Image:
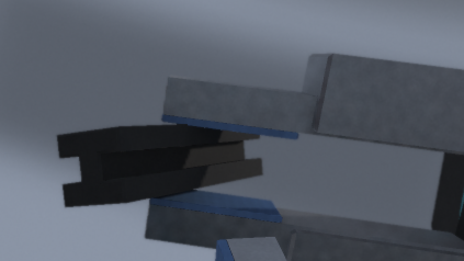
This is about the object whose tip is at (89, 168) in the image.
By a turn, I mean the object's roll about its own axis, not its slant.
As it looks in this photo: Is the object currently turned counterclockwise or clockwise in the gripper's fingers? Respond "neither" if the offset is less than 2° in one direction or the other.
counterclockwise

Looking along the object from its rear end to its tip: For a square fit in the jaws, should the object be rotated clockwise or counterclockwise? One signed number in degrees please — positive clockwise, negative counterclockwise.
-16

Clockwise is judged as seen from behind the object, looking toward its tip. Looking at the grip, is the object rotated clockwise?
yes

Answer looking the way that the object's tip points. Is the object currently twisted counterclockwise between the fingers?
no
